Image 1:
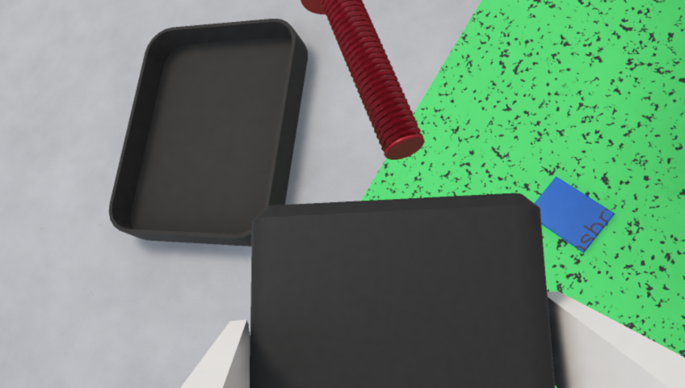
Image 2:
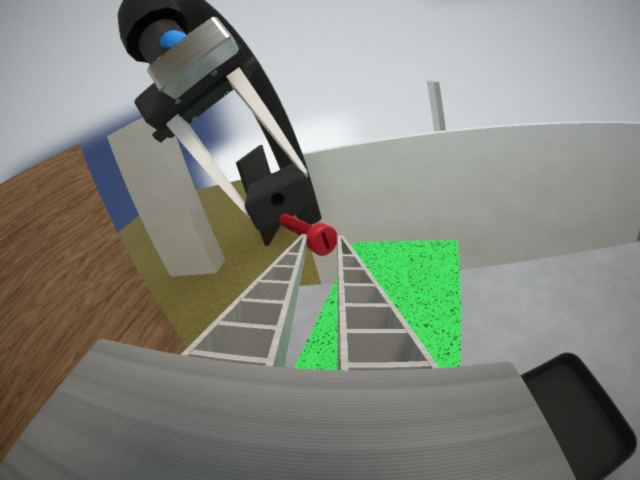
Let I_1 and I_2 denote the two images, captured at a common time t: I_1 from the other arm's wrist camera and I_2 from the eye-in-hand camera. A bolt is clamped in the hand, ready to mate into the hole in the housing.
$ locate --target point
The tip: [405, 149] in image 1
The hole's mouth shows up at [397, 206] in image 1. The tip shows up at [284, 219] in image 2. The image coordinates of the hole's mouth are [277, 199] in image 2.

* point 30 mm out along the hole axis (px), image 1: [391, 34]
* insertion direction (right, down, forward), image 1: [0.01, 0.98, -0.21]
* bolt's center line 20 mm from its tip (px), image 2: [300, 228]
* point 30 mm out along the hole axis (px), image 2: [280, 212]
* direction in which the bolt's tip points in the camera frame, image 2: [-0.53, -0.27, 0.81]
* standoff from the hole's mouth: 12.5 mm
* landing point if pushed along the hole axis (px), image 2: [283, 214]
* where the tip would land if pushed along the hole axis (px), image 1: [407, 217]
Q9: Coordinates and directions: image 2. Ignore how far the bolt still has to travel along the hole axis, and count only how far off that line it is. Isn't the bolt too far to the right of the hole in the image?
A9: Yes
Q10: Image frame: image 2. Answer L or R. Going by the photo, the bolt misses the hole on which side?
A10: R
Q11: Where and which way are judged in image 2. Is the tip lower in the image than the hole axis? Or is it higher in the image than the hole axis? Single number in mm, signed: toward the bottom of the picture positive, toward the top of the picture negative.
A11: 9.6
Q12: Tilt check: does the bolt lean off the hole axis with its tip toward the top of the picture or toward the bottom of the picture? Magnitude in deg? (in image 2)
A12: 1° down
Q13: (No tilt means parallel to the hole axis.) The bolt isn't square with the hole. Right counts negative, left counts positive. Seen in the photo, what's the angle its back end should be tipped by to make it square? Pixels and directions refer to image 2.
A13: 21°
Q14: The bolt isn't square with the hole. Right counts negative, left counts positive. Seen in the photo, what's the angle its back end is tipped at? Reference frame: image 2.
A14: -21°
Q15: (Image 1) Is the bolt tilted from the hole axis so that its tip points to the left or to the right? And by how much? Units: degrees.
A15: 19° right
